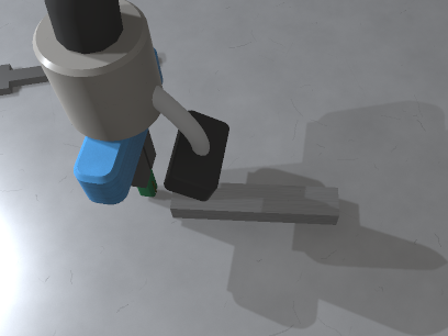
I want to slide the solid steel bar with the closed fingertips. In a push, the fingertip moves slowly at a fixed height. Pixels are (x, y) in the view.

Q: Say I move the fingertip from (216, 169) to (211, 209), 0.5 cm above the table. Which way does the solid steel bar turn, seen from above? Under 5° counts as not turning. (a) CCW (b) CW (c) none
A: a
